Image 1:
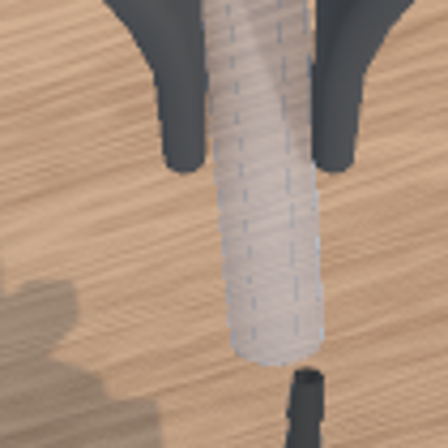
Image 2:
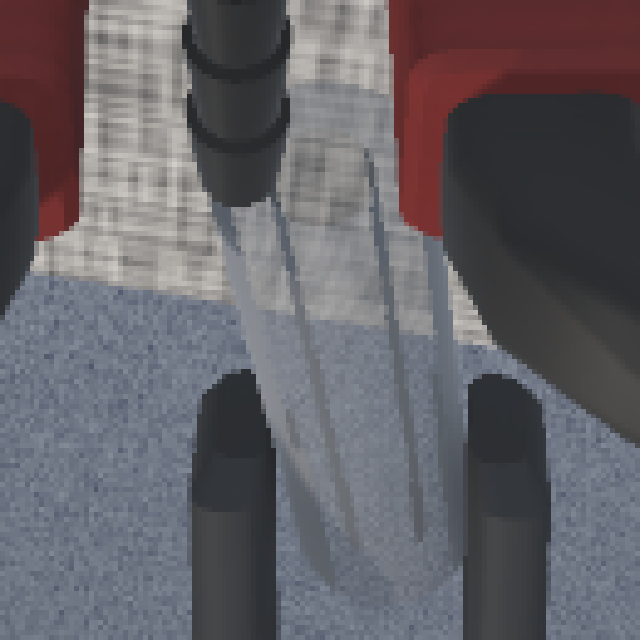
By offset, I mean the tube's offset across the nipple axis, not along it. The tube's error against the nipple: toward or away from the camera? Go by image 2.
Away

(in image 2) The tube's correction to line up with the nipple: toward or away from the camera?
Toward

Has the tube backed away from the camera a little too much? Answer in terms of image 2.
Yes

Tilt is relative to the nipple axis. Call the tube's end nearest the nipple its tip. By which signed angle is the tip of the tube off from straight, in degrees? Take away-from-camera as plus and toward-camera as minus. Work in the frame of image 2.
-2°

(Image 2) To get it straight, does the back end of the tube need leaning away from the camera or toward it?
Toward the camera

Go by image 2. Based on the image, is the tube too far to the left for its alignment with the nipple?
No

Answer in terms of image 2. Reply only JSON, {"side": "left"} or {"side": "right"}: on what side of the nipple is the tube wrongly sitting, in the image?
{"side": "right"}

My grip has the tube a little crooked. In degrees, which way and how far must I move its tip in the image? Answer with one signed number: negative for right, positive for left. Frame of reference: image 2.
-6°

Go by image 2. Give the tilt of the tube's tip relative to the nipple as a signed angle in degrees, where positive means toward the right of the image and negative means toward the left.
-6°
